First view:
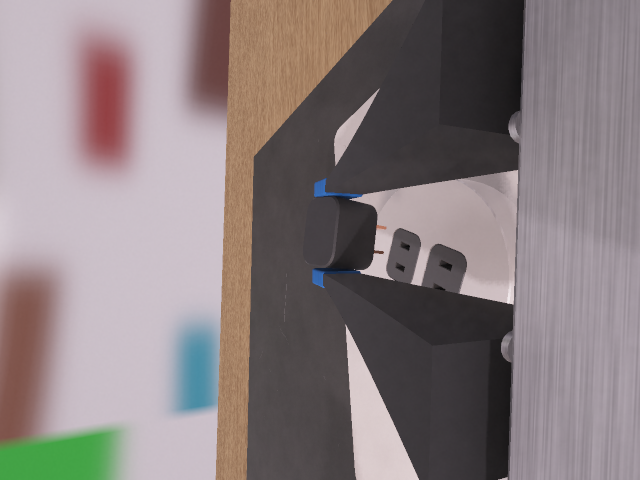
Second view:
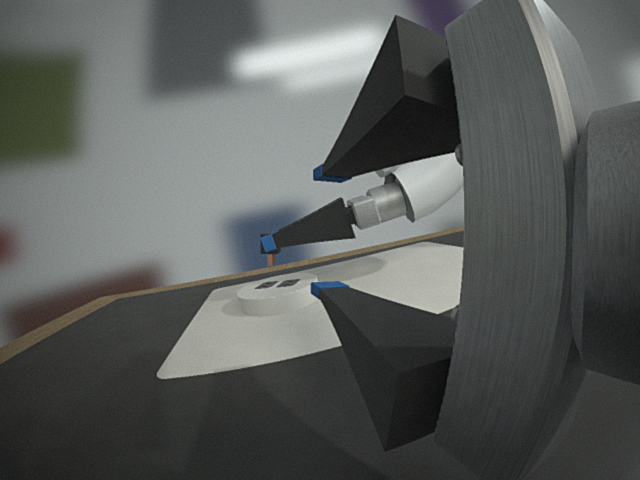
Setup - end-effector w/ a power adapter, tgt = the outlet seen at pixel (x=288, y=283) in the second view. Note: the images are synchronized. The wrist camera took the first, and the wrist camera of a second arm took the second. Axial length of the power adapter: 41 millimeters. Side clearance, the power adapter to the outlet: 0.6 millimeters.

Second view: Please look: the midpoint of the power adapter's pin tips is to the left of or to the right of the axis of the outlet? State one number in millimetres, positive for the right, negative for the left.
-17
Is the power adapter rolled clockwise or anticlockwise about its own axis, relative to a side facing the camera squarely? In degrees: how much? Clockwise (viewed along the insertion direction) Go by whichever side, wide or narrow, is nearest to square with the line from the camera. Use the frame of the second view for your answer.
Hard to tell from this view: probably between 22 degrees clockwise and 21 degrees anticlockwise. I'd look again from closer, or from another side.
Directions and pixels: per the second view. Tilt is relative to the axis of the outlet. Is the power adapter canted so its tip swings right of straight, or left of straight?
Left
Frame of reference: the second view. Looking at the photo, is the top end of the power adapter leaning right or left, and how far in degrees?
Right, 12°
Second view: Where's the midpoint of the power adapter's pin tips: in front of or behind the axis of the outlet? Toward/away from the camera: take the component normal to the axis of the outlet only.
Behind
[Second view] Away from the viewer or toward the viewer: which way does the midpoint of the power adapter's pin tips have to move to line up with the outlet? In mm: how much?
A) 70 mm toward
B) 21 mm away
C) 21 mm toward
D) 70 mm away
C
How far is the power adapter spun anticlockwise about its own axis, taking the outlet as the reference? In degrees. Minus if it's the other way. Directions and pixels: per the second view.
15
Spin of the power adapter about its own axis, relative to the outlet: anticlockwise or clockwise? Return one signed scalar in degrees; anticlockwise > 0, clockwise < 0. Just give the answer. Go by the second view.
15
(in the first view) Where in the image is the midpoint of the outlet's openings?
(441, 277)
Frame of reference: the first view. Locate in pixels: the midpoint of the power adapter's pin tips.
(380, 240)
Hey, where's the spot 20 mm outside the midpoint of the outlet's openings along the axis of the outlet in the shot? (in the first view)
(410, 277)
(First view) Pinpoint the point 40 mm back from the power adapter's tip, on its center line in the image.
(321, 231)
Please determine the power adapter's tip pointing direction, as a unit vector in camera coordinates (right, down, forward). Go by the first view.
[0.78, 0.10, 0.62]
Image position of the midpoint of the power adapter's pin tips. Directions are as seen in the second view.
(271, 265)
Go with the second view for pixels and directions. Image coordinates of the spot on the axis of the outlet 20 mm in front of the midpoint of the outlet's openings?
(284, 267)
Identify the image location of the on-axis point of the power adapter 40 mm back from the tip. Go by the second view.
(270, 234)
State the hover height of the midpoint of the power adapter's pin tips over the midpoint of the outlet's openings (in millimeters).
23 mm
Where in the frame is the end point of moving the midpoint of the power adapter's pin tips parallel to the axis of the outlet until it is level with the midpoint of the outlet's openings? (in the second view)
(274, 282)
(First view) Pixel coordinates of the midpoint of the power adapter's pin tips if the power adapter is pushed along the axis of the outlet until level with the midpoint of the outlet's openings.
(414, 242)
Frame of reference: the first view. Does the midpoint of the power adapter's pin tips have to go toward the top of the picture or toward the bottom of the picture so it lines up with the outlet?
Down
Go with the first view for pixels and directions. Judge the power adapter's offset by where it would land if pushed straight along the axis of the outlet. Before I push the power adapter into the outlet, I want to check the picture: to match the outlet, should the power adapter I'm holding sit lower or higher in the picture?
lower
